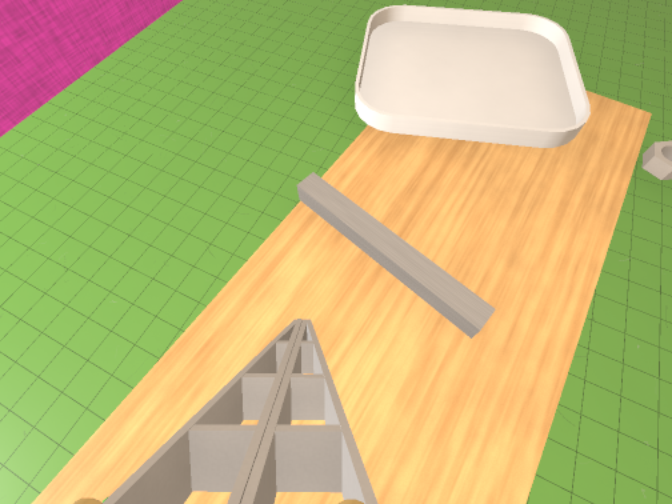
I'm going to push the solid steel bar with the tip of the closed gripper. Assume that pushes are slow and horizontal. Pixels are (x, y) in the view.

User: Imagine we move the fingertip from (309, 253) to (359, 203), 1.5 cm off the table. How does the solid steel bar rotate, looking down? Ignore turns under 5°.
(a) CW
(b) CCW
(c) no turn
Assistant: a
